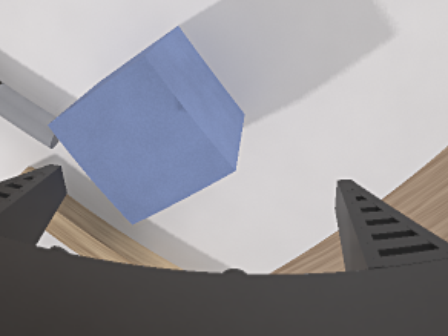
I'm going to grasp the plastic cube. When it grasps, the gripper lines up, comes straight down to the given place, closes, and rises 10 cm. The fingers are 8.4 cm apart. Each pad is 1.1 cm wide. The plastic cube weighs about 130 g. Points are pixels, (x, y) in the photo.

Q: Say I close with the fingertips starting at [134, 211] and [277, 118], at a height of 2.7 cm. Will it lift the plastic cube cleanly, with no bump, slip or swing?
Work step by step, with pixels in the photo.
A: Way in: clear.
The fingers overlap it by 2.5 cm from their tips.
Width at the pads: 5.2 cm
Once gripped, the pads press on it head-on.
Weight: about 130 g
Center of mass: [154, 121], 2.6 cm horizontally from the middle of where it's gripped
The pads can hold that.
Answer: Yes
